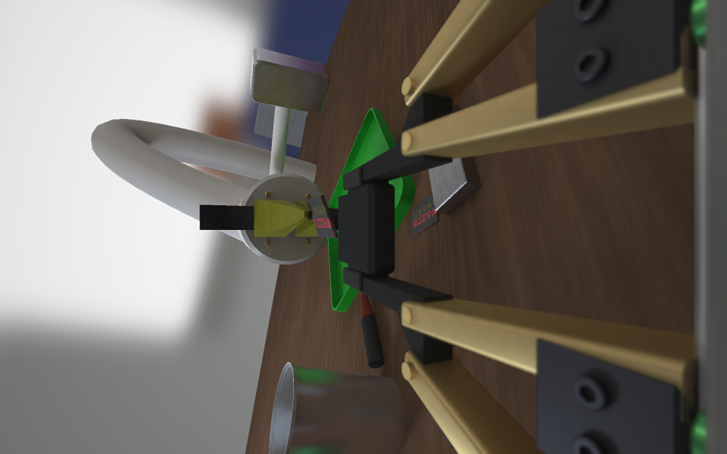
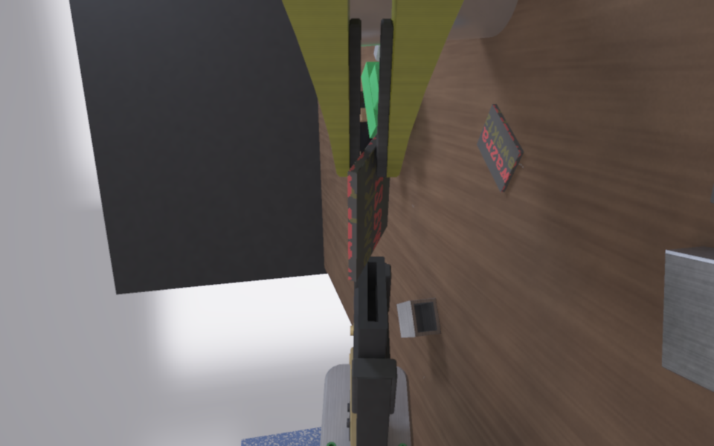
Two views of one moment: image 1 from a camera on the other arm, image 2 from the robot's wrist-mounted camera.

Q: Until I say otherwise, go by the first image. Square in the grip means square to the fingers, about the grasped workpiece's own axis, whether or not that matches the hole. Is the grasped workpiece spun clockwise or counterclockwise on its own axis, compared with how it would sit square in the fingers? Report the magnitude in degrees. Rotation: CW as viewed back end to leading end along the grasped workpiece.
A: 20.7° clockwise

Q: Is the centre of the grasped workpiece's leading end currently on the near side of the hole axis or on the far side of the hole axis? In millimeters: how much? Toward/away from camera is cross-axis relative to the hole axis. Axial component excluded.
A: 1 mm to the near side

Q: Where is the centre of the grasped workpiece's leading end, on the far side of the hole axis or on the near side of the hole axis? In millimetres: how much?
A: 1 mm to the near side

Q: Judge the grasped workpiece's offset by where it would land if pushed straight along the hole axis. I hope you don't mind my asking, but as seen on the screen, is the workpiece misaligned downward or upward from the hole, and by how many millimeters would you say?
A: Upward, 7 mm

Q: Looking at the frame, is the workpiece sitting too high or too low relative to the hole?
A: Too high

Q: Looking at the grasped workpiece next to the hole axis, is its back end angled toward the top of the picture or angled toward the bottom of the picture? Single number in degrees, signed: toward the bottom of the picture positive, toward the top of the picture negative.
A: 0.0

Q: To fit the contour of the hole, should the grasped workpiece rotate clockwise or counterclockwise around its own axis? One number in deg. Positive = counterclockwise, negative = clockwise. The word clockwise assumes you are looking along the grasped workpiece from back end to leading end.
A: 20.7
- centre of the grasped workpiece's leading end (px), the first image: (329, 216)
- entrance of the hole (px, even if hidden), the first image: (346, 228)
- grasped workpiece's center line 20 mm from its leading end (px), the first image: (319, 217)
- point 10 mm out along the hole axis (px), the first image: (339, 228)
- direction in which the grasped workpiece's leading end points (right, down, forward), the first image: [0.41, 0.00, -0.91]
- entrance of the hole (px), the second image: (372, 289)
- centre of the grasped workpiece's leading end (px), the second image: (369, 251)
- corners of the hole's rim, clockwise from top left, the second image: (367, 261), (376, 261), (378, 321), (367, 321)
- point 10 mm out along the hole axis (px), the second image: (373, 265)
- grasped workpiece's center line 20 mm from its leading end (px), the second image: (370, 189)
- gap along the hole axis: 21 mm
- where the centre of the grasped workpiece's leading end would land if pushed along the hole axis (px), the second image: (367, 305)
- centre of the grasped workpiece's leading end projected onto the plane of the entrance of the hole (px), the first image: (343, 214)
